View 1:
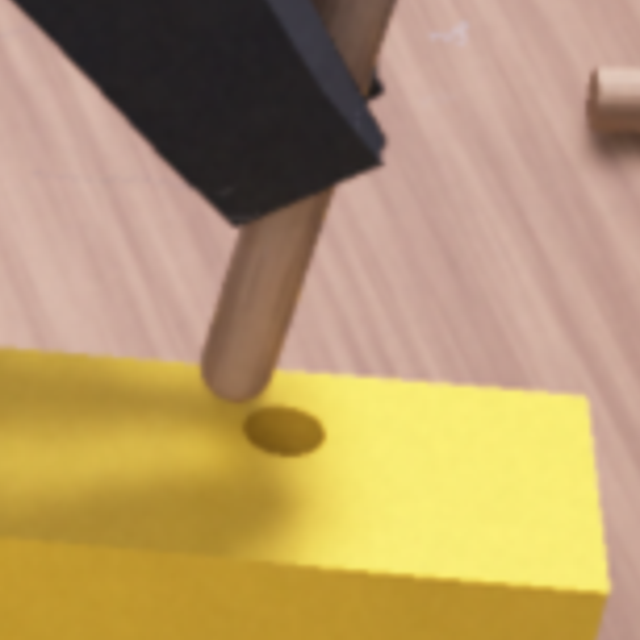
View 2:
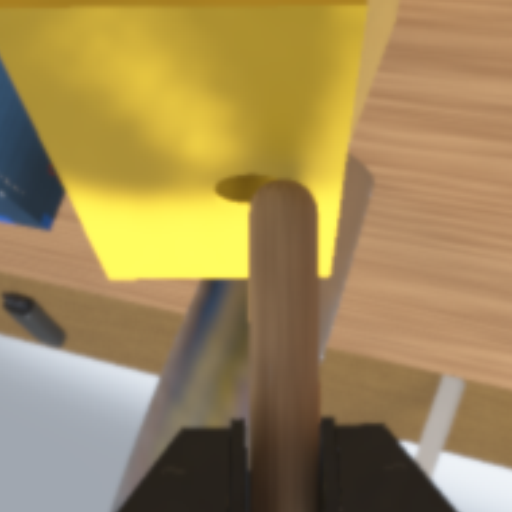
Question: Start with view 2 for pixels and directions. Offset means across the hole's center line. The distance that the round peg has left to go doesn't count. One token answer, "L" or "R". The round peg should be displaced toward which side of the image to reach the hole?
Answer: L
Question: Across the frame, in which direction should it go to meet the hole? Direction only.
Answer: left
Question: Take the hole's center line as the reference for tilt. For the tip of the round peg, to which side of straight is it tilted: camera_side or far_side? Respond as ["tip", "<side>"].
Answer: ["tip", "camera_side"]
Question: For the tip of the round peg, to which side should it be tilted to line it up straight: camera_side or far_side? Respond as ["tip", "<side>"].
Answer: ["tip", "far_side"]
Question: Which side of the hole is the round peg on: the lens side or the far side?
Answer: the lens side
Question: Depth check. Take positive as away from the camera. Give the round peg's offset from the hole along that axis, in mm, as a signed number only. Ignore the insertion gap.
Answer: -5.1
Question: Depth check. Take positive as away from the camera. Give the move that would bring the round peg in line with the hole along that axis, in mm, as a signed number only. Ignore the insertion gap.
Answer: +5.1
